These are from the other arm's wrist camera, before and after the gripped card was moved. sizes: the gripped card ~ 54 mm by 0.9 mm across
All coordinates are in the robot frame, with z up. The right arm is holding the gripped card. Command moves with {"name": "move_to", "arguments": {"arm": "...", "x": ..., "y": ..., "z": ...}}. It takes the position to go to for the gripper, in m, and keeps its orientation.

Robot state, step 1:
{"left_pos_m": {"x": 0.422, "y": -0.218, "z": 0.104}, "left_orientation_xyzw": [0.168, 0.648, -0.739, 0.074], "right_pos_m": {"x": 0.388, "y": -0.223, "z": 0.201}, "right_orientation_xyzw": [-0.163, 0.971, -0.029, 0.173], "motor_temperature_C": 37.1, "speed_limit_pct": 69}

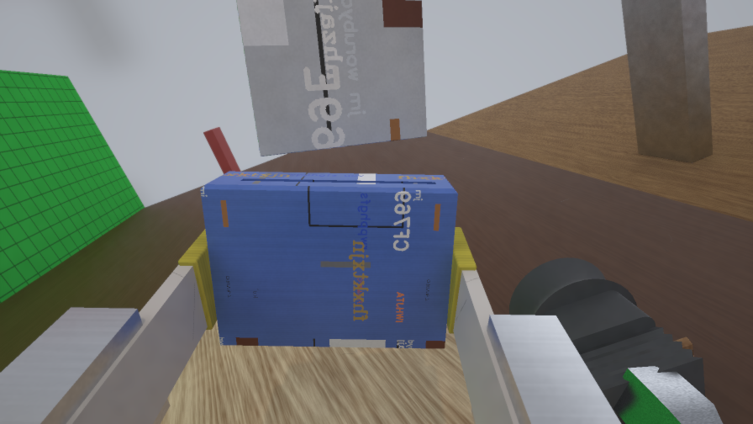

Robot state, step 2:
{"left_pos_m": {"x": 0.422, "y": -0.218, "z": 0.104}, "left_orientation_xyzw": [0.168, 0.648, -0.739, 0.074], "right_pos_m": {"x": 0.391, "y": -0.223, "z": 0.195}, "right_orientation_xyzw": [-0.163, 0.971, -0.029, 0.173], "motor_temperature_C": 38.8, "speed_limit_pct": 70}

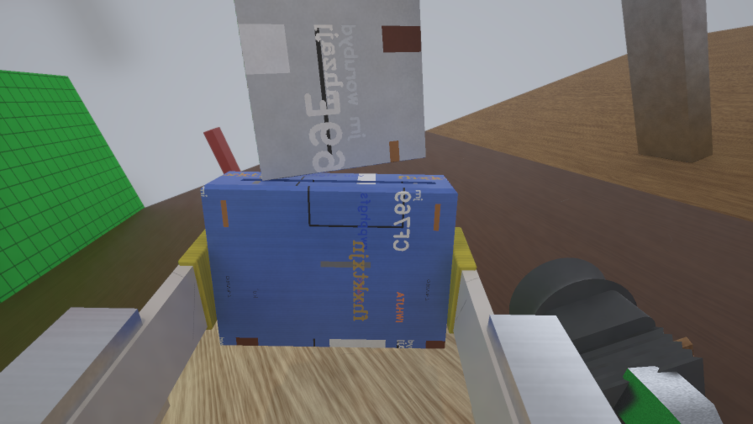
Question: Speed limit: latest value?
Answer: 70%
